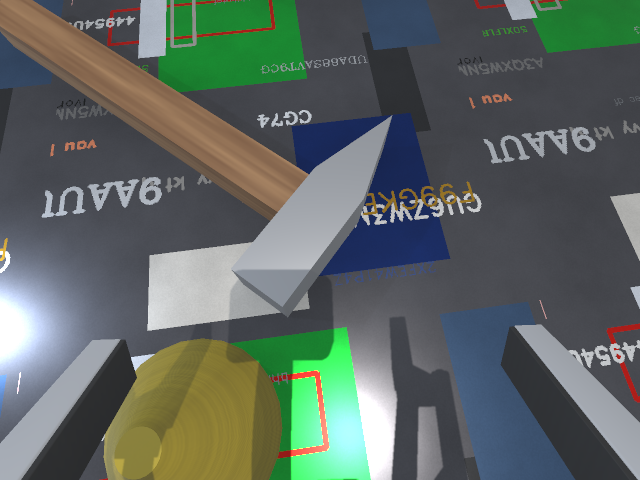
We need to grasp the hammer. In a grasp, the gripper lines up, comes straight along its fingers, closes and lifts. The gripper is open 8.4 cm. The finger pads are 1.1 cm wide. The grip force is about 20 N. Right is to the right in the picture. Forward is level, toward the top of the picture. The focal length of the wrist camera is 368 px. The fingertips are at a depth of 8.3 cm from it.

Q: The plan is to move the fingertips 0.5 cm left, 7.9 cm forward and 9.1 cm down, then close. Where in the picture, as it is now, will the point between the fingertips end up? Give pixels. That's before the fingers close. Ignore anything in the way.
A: (309, 208)

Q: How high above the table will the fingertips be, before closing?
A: 1.7 cm

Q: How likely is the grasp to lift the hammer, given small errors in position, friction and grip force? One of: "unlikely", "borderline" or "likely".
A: borderline

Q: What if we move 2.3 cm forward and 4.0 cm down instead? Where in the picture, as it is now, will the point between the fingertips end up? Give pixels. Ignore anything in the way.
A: (319, 291)

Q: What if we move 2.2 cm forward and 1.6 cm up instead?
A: (319, 236)
